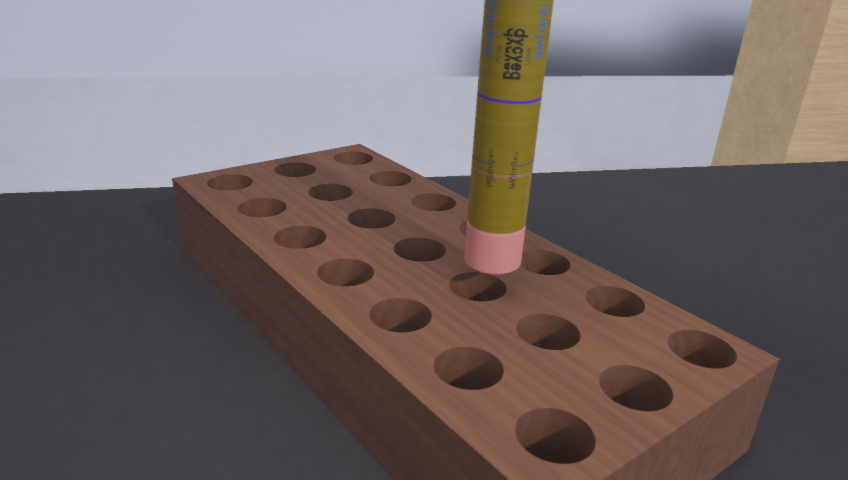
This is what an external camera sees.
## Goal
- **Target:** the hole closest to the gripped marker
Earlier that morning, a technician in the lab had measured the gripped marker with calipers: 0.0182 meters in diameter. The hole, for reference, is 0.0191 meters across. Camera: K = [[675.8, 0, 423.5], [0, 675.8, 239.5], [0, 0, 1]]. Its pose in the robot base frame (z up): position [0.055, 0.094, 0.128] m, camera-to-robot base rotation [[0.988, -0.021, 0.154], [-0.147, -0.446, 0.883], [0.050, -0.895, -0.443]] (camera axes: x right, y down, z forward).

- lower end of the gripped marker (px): (492, 261)
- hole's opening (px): (477, 286)
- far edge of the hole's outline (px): (479, 272)
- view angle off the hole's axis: 60 deg
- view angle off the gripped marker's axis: 61 deg
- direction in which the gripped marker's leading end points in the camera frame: [-0.04, 0.88, 0.46]
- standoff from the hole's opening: 0.99 cm
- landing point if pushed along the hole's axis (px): (489, 288)
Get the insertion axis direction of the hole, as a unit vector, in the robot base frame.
[0.00, 0.00, -1.00]
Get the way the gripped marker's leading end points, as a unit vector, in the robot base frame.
[0.01, 0.02, -1.00]
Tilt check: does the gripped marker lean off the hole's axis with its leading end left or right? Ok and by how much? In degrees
0 deg
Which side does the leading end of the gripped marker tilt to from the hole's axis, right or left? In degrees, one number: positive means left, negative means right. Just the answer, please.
0
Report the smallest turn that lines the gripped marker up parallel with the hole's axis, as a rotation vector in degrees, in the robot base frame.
[-1, 1, 0]
